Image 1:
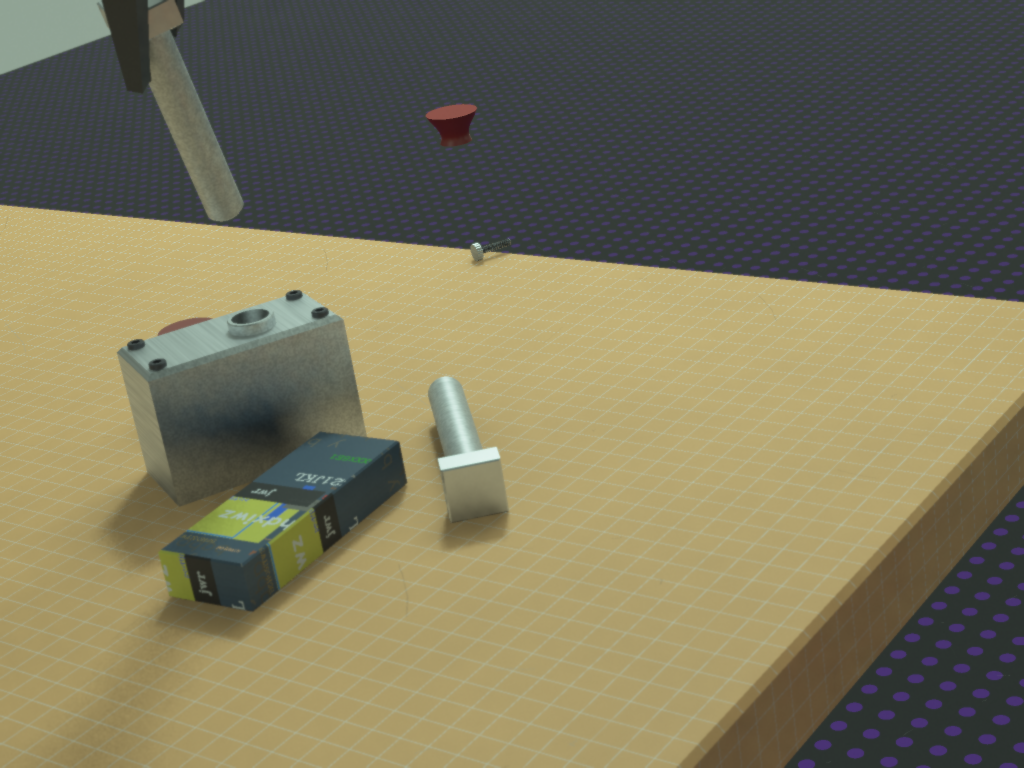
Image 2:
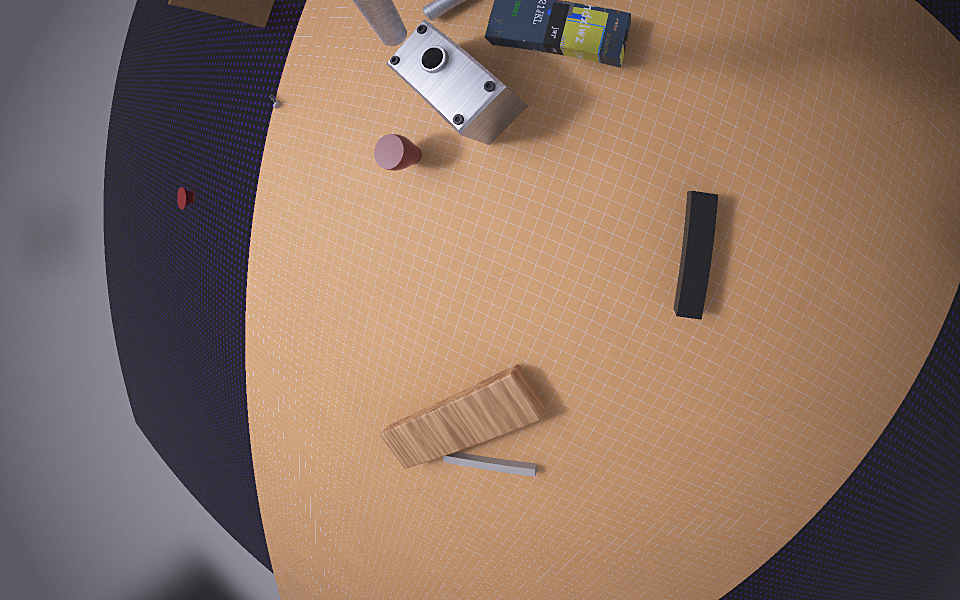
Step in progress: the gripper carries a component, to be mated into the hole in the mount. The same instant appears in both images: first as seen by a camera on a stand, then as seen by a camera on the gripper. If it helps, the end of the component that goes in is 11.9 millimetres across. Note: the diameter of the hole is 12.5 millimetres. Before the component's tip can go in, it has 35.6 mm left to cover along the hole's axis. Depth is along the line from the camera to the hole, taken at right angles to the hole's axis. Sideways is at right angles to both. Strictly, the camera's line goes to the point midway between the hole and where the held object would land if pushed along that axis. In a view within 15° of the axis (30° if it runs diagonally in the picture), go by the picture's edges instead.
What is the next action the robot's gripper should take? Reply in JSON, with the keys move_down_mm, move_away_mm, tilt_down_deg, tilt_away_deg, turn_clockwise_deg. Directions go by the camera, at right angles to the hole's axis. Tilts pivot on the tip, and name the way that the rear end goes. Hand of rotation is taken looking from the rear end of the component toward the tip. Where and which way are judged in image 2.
{"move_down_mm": -0.1, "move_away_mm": 0.1, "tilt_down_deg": 13, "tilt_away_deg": 16, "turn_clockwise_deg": 0}
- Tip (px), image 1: (226, 211)
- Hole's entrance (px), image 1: (250, 316)
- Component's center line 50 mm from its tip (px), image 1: (169, 81)
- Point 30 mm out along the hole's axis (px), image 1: (230, 228)
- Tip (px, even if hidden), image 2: (394, 35)
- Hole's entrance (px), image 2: (432, 58)
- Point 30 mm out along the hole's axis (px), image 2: (401, 39)
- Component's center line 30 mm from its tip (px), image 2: (376, 6)
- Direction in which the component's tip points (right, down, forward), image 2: [0.00, -0.28, 0.96]
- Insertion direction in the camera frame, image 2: [0.35, -0.26, 0.90]
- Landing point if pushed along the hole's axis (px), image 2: (432, 58)
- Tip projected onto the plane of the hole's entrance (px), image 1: (249, 316)
